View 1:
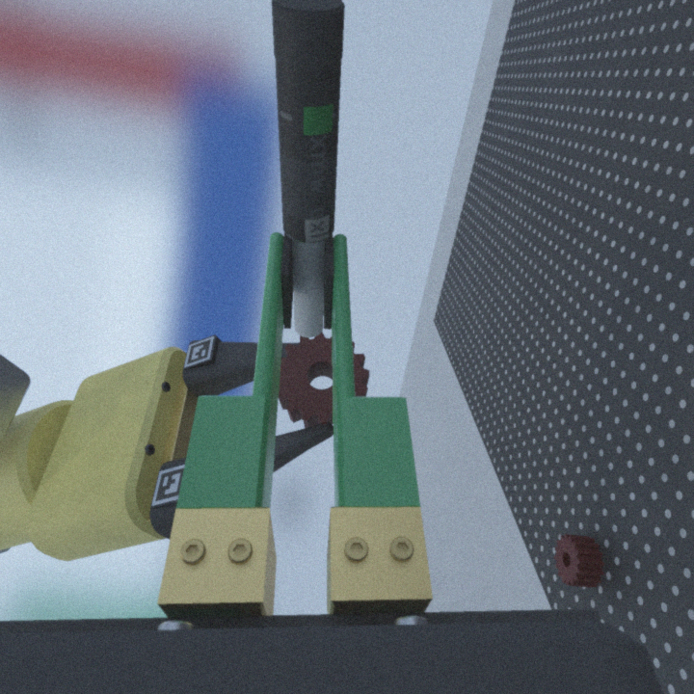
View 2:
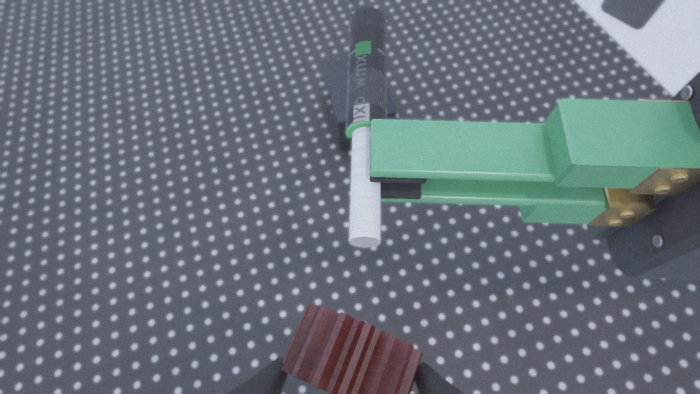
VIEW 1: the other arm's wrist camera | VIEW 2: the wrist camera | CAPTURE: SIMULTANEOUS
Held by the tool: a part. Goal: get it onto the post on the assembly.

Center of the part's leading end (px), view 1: (321, 375)
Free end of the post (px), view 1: (308, 327)
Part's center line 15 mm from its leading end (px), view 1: (322, 385)
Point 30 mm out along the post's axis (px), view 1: (308, 378)
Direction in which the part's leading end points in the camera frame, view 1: [0.03, -0.36, -0.93]
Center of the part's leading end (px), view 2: (363, 330)
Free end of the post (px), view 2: (364, 242)
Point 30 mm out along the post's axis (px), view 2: (363, 335)
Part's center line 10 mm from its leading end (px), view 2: (351, 361)
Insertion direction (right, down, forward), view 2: [0.03, -0.90, 0.44]
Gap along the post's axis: 27.6 mm
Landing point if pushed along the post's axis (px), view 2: (365, 247)
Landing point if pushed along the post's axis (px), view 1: (323, 327)
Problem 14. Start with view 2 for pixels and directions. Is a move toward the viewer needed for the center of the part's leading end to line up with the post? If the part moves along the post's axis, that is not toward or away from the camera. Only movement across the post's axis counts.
Yes
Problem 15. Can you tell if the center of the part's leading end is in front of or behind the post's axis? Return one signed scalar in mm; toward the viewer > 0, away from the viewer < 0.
-5.2
